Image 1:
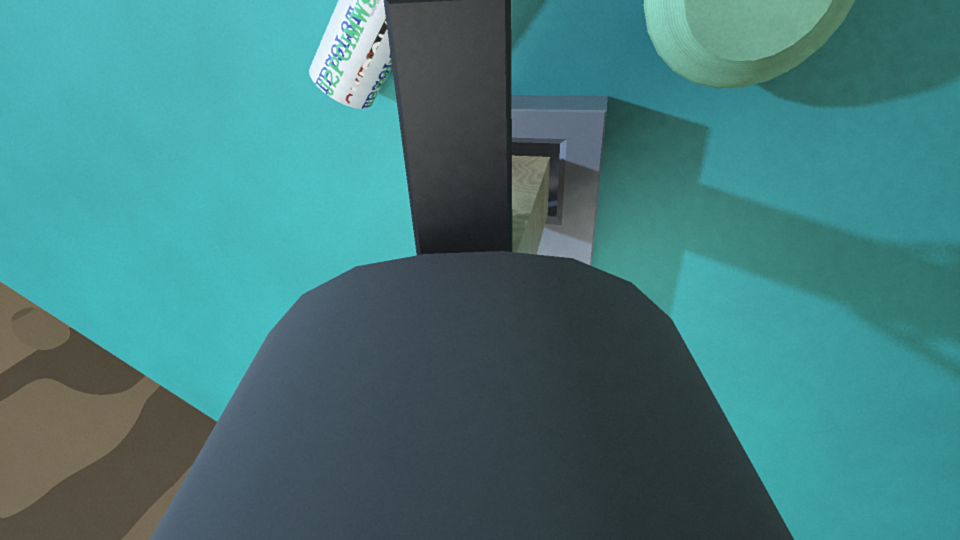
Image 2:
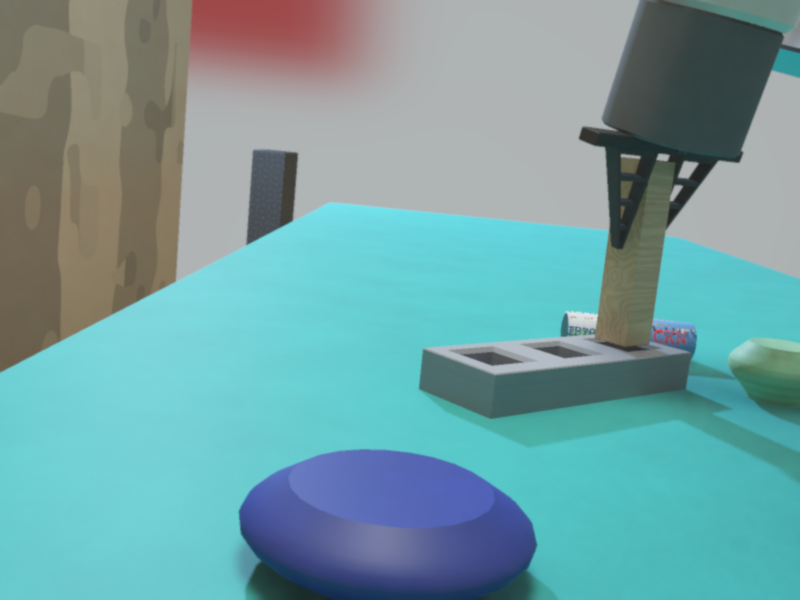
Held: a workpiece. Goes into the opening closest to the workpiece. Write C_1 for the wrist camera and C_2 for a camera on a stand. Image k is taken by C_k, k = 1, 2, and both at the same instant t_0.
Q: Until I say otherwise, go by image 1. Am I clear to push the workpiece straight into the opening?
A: Yes. It's lined up and straight, so push it straight in.
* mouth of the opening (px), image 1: (519, 182)
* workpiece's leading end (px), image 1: (518, 184)
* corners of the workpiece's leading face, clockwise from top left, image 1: (488, 154), (549, 156), (547, 214), (490, 210)
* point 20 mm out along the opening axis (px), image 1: (507, 209)
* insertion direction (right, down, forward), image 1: [0.24, -0.53, 0.82]
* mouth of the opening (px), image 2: (622, 343)
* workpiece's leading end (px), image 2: (621, 341)
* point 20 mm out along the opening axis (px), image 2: (628, 302)
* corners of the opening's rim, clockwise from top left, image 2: (587, 339), (617, 336), (657, 347), (626, 350)
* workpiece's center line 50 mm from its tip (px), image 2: (636, 237)
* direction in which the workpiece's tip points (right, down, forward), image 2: [-0.09, 0.98, 0.16]
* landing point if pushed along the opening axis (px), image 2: (621, 343)
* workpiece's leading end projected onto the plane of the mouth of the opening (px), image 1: (519, 183)

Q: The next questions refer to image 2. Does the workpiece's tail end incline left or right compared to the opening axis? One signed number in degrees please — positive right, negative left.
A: -0.2

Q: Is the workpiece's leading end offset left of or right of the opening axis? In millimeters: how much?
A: 0 mm
